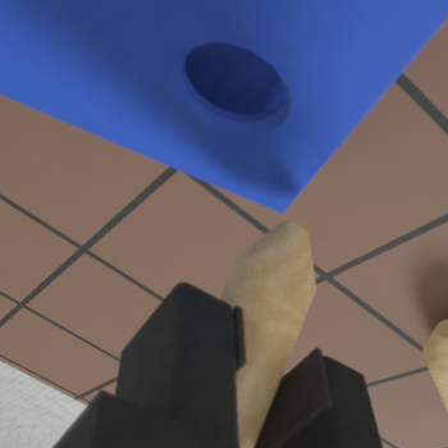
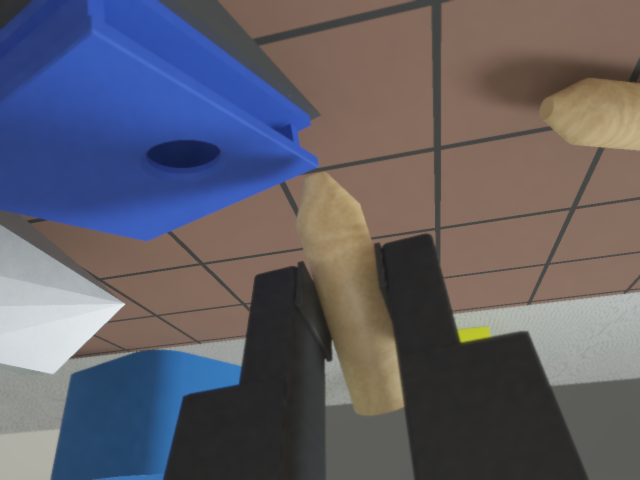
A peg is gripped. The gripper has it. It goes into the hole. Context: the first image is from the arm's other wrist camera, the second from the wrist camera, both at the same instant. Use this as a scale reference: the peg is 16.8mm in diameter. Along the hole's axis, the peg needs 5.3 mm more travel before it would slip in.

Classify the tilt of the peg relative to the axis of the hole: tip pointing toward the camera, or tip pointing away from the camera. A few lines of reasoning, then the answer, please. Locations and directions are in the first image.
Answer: If it were straight, the peg would be seen about 60° from end-on
It's seen about 77° from end-on
Its back end leans 77 - 60 = 17° away from the camera, so its tip points toward the camera
Answer: toward
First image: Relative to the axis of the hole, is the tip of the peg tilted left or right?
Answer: right
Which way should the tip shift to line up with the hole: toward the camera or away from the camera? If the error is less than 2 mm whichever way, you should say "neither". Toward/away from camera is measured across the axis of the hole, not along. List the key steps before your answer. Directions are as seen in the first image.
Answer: The first image: tip at [294, 227], hole at [229, 92]
The second image: tip at [315, 175], hole at [185, 162]
Let g be the gap along the axis, d the offset away from the first image's camera, and s the offset to the right in the first image
s ≈ 18.5 mm
In the first image it looks 18.4 mm out along the axis: 0.78 g + 0.62 d - 0.07 s = 18.4
In the second image it looks 31.1 mm across the axis (right is positive): 0.79 d + 0.61 s = 31.1
Solving: g = 5.3 mm, d = 25.1 mm
Answer: toward
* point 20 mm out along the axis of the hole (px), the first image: [190, 195]
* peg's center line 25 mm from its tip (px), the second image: [345, 271]
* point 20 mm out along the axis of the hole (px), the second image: [193, 242]
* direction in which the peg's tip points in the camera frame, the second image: [-0.30, -0.95, 0.01]
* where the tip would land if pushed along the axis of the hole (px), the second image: [311, 157]
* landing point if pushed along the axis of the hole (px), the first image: [301, 204]
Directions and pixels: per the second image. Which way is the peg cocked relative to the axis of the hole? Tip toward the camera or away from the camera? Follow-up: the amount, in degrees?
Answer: 15 degrees toward
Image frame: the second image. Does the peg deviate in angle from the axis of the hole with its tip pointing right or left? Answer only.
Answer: left
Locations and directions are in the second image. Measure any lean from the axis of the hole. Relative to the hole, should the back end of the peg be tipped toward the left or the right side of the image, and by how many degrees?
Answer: Toward the left side, 9 degrees
